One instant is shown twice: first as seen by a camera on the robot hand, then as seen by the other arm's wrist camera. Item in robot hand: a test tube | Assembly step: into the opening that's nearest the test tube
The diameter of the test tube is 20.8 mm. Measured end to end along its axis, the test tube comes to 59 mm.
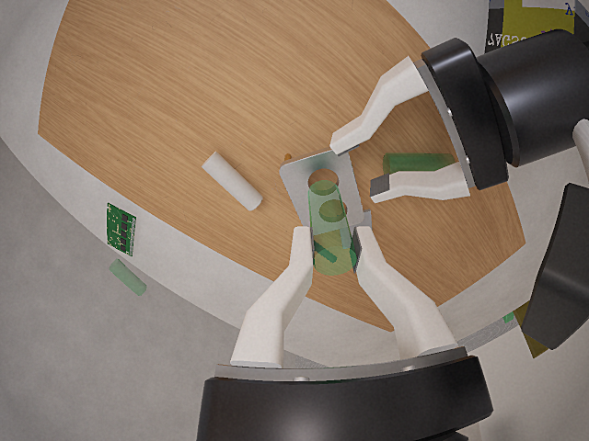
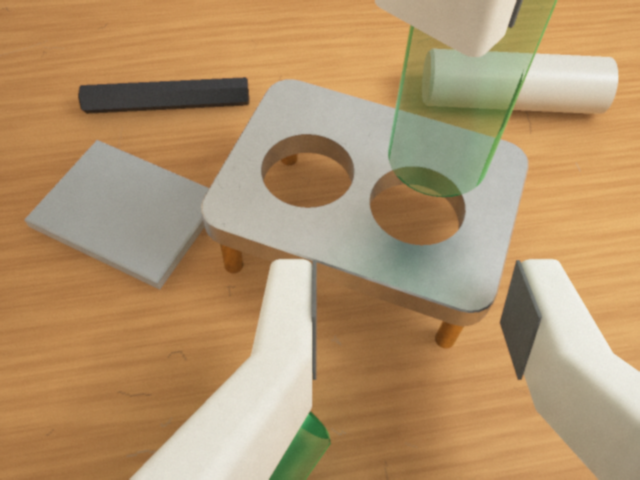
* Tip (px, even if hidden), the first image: [323, 193]
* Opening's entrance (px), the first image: [323, 182]
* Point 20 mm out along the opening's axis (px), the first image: [326, 197]
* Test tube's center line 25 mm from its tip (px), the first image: [327, 216]
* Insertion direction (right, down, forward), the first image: [0.01, -0.62, 0.78]
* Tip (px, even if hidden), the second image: [437, 159]
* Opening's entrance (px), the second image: [417, 204]
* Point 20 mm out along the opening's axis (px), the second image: [434, 146]
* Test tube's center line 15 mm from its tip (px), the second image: [452, 108]
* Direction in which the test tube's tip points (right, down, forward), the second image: [-0.02, 0.52, 0.86]
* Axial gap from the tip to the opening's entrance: 15.5 mm
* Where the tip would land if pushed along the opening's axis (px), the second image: [424, 202]
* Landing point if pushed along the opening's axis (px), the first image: [321, 181]

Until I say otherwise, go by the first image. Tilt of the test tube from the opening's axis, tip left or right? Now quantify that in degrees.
1 degree left

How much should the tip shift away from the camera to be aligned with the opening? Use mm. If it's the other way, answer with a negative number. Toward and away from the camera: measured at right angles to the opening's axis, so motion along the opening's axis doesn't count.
1.1

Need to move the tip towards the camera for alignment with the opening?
No

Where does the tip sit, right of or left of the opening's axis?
Left

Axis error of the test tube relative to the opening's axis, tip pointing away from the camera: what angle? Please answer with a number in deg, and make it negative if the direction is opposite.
-1
